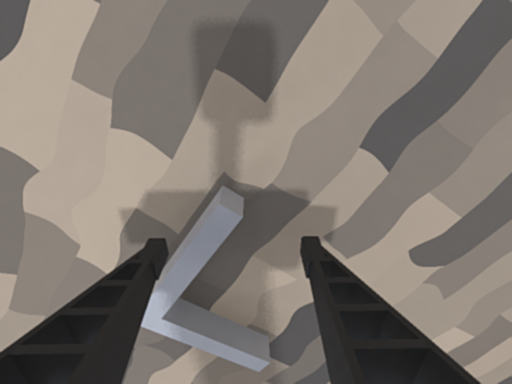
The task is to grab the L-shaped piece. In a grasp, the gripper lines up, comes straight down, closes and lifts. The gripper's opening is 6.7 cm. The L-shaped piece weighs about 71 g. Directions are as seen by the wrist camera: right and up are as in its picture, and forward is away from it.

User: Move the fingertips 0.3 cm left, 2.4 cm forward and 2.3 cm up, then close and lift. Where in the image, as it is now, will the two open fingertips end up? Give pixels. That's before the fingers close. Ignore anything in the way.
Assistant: (176, 199) and (288, 197)

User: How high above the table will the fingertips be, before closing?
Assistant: 1.3 cm

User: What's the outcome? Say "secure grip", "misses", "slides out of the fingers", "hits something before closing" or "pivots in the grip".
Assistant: slides out of the fingers
